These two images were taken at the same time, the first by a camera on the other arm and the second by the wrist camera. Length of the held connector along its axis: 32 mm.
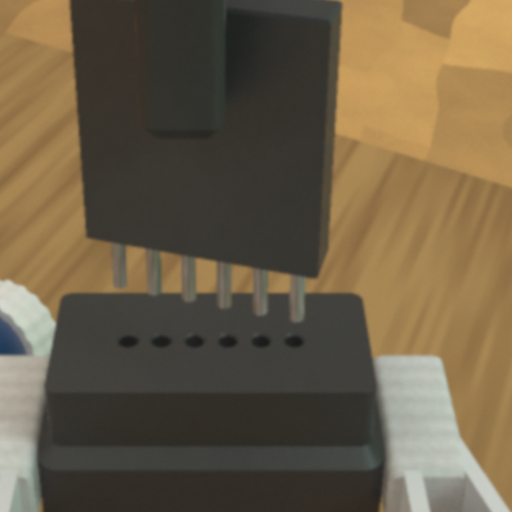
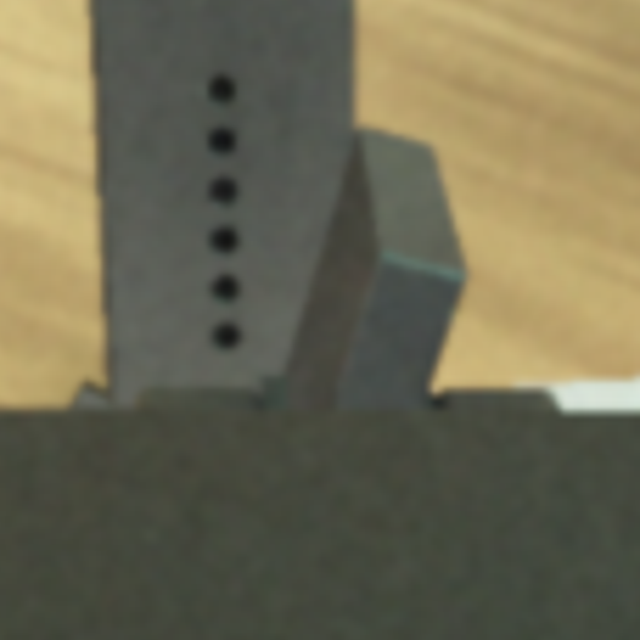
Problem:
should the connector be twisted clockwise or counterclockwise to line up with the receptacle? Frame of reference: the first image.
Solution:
counterclockwise

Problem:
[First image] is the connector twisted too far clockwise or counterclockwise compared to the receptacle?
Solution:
clockwise

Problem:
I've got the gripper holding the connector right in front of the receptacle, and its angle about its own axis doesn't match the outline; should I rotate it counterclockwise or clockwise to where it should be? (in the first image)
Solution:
Rotate it 16.6° counterclockwise.

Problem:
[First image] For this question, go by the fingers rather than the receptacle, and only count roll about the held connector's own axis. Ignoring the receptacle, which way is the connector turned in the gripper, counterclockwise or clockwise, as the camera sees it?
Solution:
It's turned clockwise in the gripper.

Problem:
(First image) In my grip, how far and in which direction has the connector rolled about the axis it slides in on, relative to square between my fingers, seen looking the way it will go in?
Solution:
15.6° clockwise

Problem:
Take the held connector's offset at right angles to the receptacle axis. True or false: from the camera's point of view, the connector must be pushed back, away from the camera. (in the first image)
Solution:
True

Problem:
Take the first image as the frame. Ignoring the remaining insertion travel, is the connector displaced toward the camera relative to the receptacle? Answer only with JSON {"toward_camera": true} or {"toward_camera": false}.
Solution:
{"toward_camera": true}

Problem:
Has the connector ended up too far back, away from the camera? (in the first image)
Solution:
No
